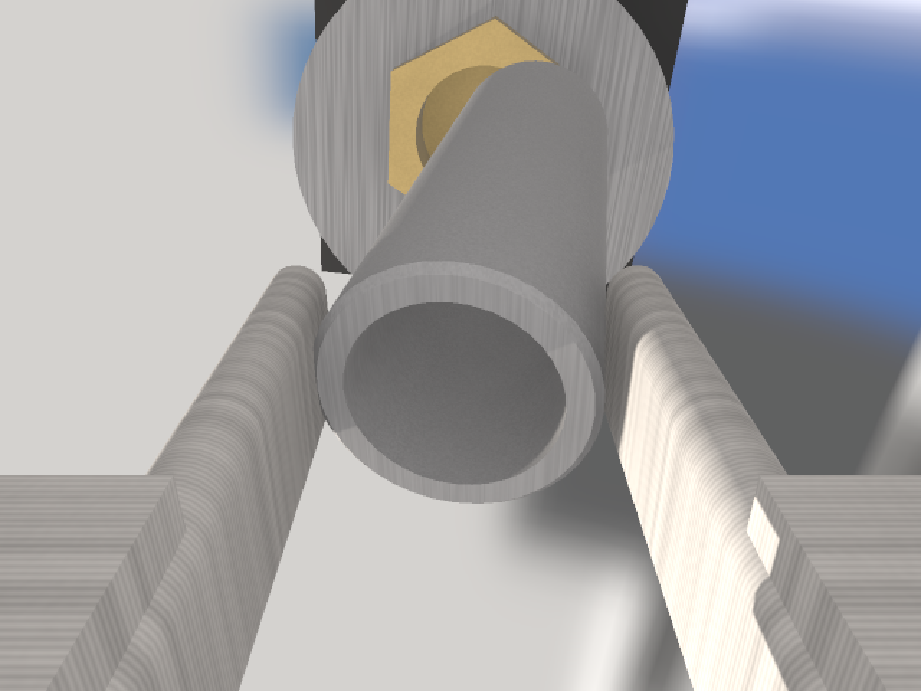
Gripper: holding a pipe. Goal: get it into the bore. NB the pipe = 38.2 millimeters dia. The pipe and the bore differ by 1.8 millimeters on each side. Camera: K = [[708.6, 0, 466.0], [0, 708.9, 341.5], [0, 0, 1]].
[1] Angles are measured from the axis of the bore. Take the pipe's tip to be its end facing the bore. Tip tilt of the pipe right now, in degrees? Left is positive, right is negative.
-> -5°

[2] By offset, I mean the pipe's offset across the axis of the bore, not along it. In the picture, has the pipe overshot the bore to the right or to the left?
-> It has overshot to the right.

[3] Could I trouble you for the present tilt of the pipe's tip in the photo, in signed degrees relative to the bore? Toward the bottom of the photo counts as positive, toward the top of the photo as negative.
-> -3°

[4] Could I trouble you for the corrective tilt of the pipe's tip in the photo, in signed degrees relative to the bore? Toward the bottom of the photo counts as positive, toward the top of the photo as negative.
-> +3°

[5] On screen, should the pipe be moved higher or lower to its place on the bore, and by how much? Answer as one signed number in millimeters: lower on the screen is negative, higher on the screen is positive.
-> -7.5 mm
